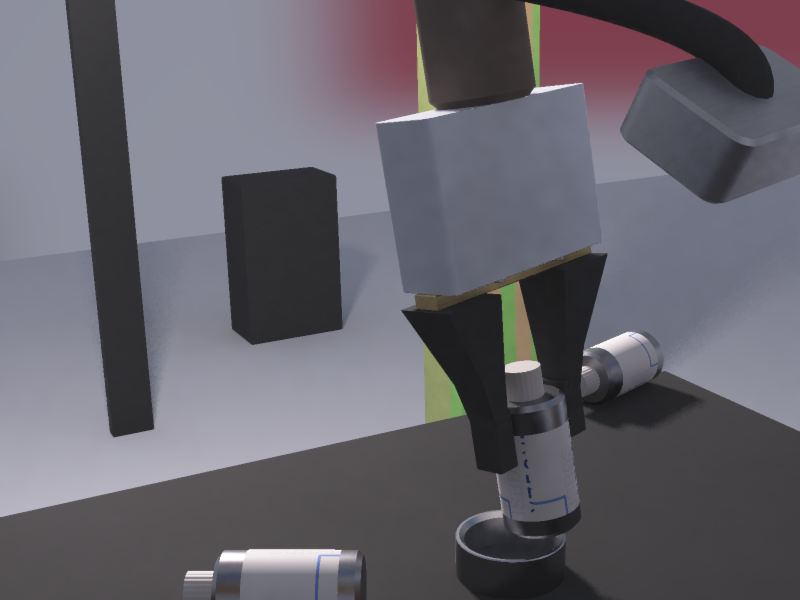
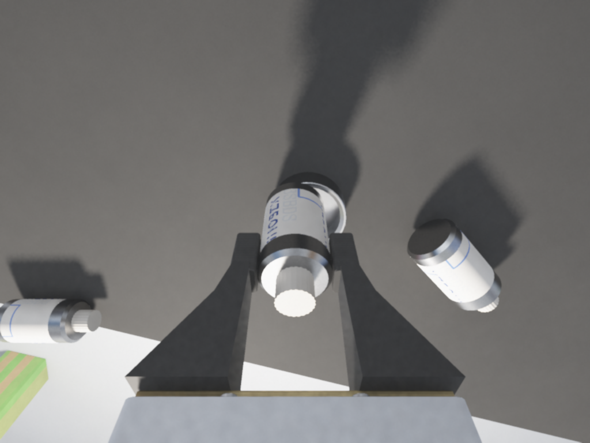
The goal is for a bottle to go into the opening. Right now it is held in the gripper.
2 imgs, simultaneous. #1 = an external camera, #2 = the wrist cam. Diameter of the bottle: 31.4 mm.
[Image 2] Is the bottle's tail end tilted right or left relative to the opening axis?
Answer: right

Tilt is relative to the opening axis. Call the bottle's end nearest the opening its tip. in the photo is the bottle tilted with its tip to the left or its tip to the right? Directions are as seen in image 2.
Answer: left

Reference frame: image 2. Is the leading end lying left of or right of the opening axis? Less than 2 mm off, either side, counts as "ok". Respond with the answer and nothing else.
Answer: left

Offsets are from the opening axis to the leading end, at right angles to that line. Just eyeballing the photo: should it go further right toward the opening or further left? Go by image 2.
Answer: It should go further right.

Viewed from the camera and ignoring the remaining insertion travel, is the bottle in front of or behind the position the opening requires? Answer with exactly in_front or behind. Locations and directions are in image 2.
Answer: in_front

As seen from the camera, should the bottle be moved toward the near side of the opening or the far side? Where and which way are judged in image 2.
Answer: far

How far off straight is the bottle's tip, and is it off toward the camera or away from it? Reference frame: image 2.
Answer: 8°, toward the camera

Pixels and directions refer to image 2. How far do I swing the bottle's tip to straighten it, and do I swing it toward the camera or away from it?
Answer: 8°, away from the camera
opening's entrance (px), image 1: (510, 534)
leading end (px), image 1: (543, 523)
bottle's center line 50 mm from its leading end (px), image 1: (526, 407)
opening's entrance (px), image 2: (307, 219)
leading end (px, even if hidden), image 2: (295, 205)
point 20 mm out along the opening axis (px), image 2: (306, 236)
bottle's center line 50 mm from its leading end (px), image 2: (295, 271)
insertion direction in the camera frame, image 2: [0.05, -0.48, 0.88]
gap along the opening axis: 6 mm
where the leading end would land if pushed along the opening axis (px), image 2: (295, 200)
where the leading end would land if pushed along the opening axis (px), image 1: (543, 537)
